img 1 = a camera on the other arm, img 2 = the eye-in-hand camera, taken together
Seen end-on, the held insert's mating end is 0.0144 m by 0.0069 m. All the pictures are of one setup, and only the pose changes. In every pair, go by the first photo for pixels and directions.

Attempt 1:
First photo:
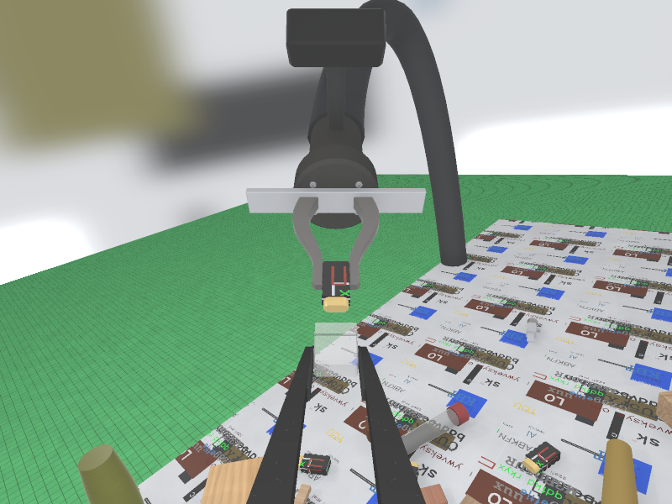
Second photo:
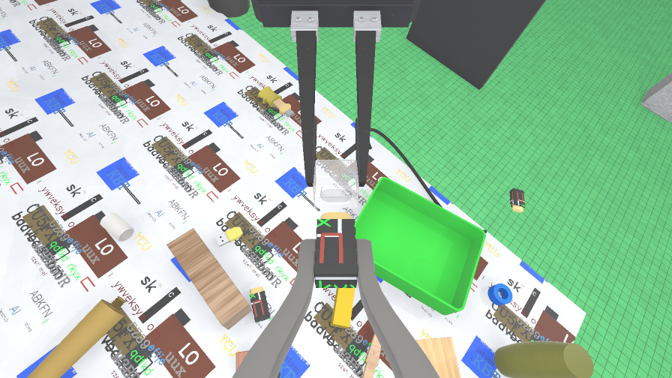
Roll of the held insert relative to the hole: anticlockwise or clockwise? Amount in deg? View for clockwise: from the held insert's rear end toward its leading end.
0 degrees
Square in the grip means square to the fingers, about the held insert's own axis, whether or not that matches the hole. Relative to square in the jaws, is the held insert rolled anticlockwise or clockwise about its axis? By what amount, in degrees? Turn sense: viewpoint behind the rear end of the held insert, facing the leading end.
0 degrees
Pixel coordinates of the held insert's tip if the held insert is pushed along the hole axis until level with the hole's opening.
(335, 330)

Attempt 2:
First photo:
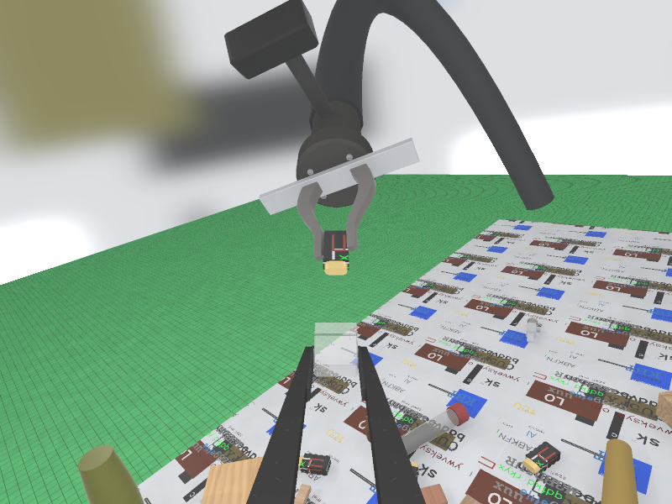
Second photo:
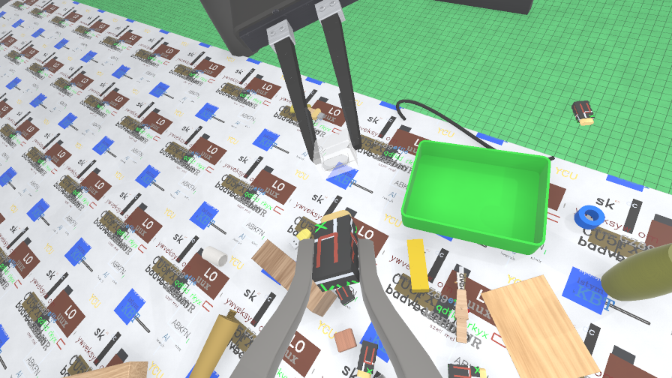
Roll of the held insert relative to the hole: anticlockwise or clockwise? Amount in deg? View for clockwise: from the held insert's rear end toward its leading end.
0 degrees
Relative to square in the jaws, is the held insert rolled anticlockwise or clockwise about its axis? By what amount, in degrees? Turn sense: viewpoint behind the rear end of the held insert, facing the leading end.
Anticlockwise, 24 degrees
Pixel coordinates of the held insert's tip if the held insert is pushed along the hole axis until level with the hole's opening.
(335, 330)

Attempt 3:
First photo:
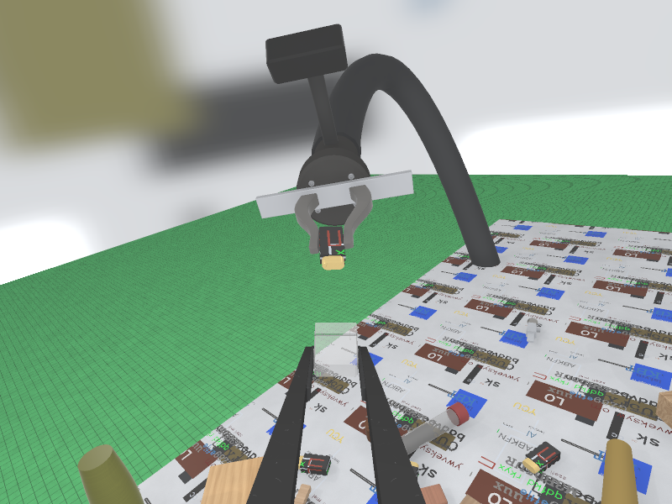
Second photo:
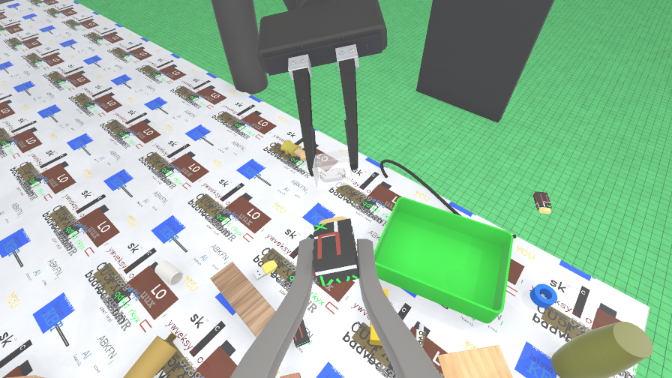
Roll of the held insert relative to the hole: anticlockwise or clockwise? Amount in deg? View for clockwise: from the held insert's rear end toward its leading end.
Anticlockwise, 1 degree
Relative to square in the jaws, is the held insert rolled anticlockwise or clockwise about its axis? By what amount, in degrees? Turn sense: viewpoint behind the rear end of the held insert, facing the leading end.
Anticlockwise, 12 degrees
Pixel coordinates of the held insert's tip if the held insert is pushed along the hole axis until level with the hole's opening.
(332, 332)

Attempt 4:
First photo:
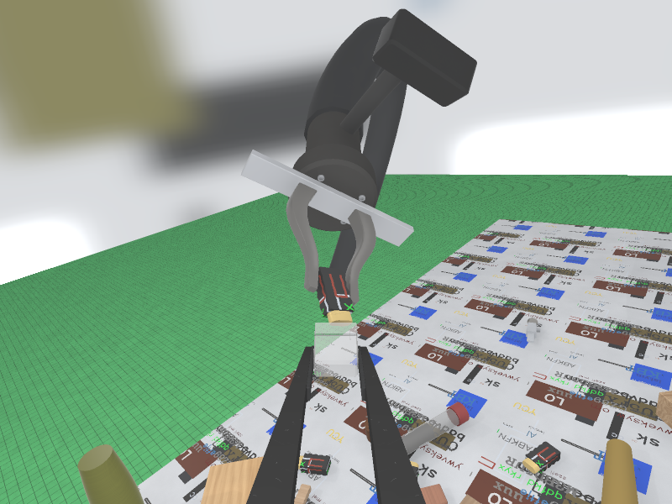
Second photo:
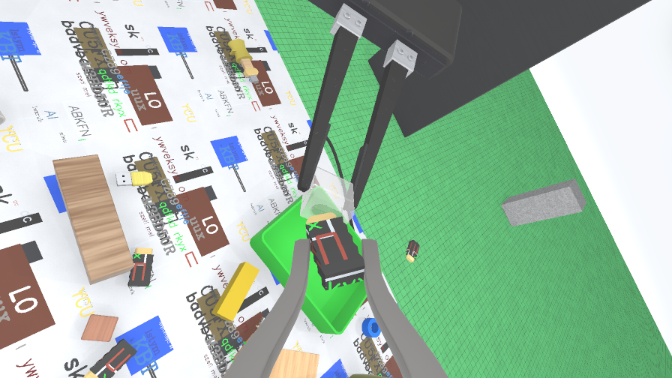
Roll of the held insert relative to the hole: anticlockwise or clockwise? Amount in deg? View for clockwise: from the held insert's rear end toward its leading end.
Anticlockwise, 30 degrees
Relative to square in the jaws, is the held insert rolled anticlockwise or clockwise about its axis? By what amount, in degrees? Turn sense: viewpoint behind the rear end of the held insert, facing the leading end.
0 degrees
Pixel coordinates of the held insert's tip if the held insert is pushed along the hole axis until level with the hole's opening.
(341, 330)

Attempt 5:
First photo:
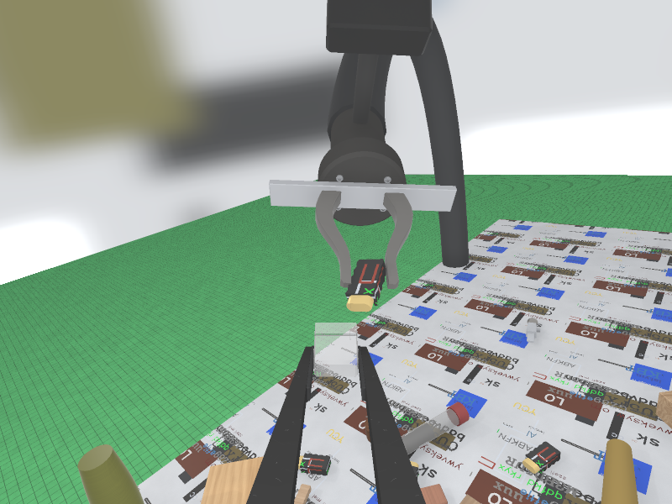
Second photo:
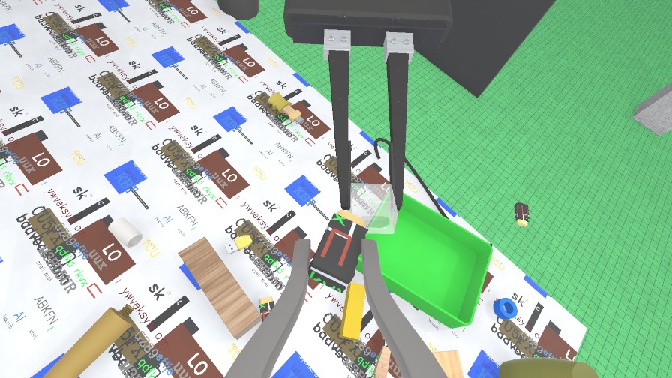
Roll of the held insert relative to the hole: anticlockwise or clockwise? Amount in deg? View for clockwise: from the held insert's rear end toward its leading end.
Clockwise, 18 degrees
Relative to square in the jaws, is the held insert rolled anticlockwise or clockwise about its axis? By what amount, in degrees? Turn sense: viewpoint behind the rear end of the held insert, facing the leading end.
Clockwise, 20 degrees
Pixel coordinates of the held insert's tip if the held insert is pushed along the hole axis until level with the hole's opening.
(359, 319)

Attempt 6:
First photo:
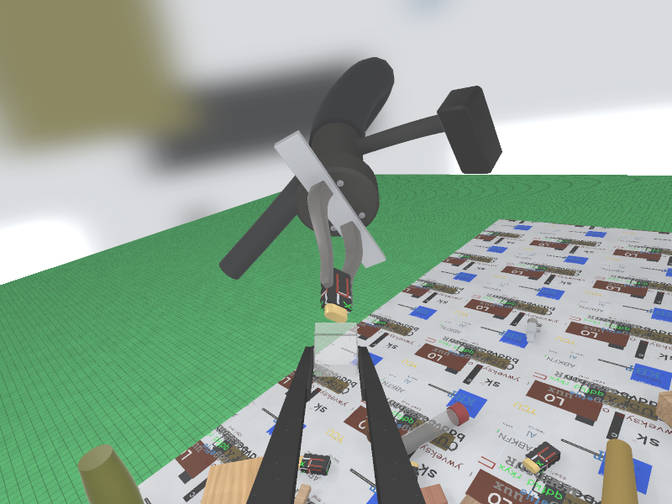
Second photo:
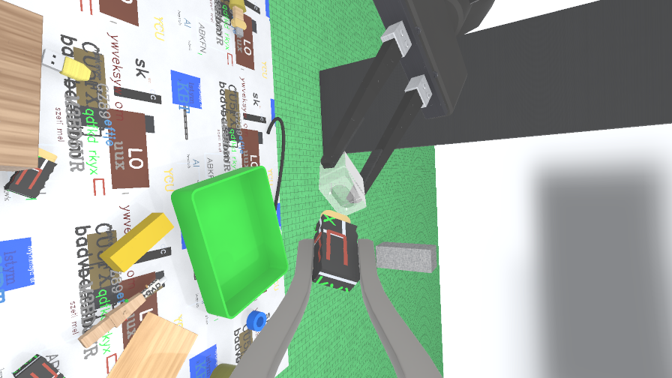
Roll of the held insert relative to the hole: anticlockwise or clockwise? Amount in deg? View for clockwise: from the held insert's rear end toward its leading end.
Anticlockwise, 34 degrees
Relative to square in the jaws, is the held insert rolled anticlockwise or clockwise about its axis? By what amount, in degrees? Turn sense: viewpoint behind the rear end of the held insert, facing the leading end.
Clockwise, 26 degrees
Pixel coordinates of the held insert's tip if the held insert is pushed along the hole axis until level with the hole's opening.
(336, 335)
